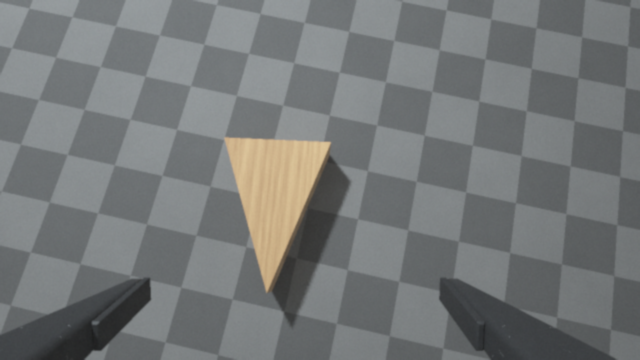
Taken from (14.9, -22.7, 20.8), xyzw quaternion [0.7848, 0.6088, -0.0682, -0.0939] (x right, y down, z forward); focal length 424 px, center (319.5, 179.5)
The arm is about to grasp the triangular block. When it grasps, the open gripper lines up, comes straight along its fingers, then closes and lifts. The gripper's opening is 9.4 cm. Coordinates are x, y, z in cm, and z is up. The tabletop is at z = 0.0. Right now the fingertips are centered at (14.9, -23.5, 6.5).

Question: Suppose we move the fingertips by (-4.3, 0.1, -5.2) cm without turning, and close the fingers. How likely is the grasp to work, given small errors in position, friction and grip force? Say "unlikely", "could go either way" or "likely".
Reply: likely

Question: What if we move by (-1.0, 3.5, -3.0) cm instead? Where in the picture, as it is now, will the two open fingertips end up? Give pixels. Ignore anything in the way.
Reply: (260, 239) and (491, 239)

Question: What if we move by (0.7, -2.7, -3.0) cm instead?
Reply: (113, 322) and (355, 322)

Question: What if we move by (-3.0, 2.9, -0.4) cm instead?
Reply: (221, 182) and (485, 183)

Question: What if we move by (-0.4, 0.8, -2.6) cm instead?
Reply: (195, 272) and (437, 272)
